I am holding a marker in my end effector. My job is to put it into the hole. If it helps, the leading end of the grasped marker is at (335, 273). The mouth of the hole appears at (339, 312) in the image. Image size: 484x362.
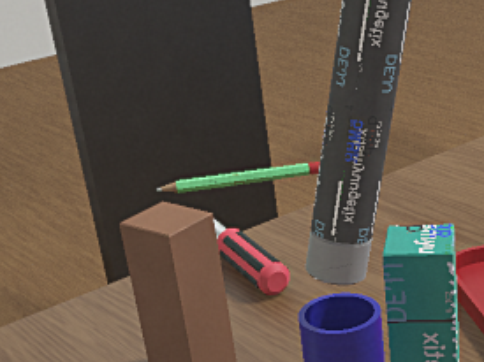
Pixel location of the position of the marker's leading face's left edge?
(308, 270)

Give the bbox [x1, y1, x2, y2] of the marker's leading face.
[308, 262, 362, 285]

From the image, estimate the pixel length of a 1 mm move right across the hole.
3.2

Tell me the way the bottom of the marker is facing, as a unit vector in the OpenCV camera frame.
[-0.15, 0.91, 0.40]

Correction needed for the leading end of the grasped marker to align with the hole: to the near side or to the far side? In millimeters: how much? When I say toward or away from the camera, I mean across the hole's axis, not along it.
1.4 mm to the near side

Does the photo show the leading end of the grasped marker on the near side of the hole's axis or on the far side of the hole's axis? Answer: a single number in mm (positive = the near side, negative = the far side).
-1.4

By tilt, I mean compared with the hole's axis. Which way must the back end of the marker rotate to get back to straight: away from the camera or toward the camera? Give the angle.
Toward the camera, 3°

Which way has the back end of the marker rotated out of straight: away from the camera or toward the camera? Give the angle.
Away from the camera, 3°

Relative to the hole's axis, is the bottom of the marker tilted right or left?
left

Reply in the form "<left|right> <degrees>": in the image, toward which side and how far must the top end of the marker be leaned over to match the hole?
left 13

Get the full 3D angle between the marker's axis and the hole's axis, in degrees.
14
